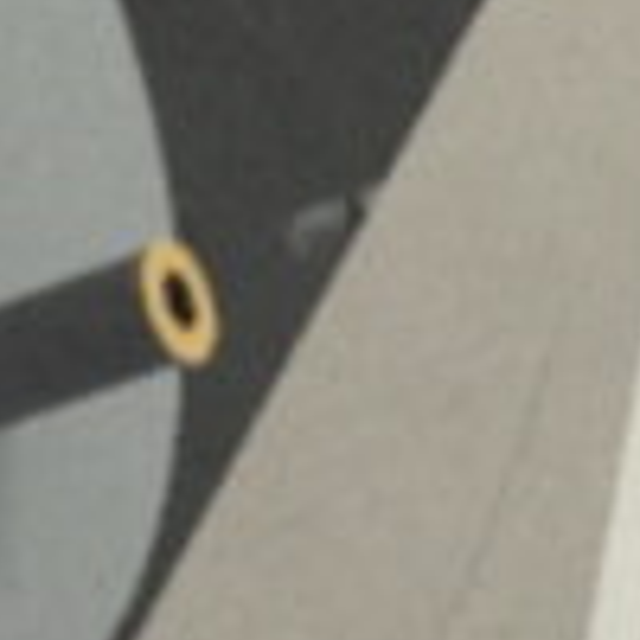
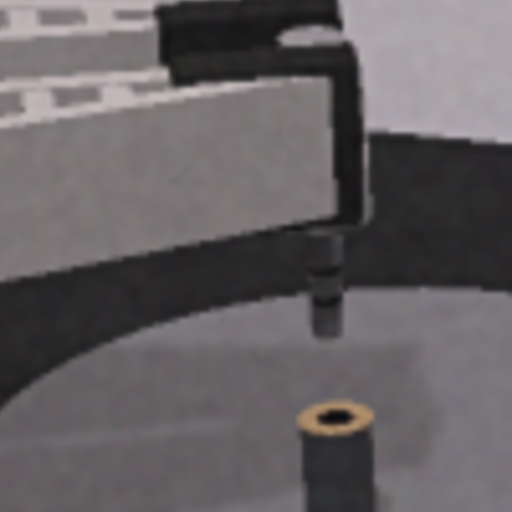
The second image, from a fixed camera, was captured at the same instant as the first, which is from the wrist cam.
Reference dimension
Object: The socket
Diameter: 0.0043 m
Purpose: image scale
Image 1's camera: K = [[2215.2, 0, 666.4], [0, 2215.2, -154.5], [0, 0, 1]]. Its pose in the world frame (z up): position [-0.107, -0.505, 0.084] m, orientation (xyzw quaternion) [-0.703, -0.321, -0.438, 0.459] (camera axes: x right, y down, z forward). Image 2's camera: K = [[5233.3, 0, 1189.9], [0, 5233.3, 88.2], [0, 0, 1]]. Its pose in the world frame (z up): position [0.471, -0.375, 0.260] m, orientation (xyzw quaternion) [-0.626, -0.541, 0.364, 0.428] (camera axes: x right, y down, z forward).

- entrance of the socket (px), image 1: [178, 300]
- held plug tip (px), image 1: [300, 243]
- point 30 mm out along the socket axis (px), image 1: [605, 141]
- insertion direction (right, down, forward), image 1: [-0.91, 0.36, 0.19]
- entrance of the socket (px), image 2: [335, 418]
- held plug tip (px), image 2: [327, 336]
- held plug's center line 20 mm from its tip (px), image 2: [318, 164]
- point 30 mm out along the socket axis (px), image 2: [320, 161]
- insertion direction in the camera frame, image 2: [-0.01, 0.93, 0.37]
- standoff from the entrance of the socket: 9 mm
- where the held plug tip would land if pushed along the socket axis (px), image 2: [332, 414]
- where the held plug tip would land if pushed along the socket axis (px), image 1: [170, 292]
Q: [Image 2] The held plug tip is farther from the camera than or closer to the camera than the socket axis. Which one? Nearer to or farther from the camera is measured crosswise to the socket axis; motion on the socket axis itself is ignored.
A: farther
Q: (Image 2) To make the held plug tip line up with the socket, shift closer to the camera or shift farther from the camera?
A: closer
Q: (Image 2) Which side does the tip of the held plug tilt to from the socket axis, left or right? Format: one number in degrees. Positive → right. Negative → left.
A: 0
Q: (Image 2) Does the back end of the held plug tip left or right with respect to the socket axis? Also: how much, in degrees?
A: 0 degrees
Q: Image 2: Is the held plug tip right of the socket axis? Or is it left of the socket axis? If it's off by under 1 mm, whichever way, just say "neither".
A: neither
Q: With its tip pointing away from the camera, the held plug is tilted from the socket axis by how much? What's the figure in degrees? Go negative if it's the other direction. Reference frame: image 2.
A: 0
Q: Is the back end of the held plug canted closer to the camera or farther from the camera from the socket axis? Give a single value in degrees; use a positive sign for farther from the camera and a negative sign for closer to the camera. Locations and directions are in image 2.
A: 0
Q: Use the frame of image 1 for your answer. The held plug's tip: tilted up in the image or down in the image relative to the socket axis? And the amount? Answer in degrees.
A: 0 degrees
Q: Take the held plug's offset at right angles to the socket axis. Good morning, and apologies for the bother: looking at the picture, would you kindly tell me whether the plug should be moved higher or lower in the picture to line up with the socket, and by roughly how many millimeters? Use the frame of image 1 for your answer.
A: Lower, by 1 mm
